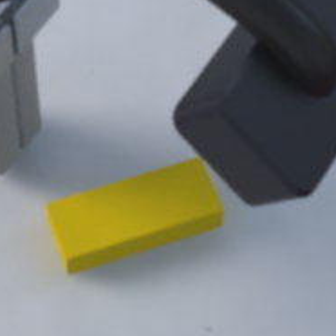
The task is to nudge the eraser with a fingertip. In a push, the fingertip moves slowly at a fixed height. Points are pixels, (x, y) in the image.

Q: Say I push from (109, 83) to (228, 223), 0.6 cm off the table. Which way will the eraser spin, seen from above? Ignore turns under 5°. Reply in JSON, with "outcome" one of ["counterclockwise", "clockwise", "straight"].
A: {"outcome": "clockwise"}
